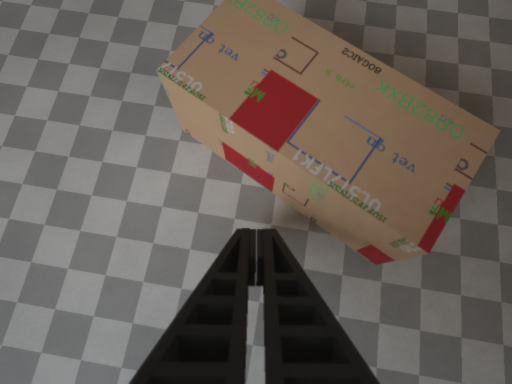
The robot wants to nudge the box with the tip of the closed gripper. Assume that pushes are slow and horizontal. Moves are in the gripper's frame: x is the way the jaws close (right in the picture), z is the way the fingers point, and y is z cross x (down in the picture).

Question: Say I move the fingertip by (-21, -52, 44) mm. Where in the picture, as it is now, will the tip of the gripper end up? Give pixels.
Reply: (209, 84)

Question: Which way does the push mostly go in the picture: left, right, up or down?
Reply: up

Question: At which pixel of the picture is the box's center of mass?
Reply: (312, 130)

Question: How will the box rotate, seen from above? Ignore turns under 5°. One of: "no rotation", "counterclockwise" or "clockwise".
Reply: clockwise

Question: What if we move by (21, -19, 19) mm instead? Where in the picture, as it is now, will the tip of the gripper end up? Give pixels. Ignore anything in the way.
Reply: (308, 177)
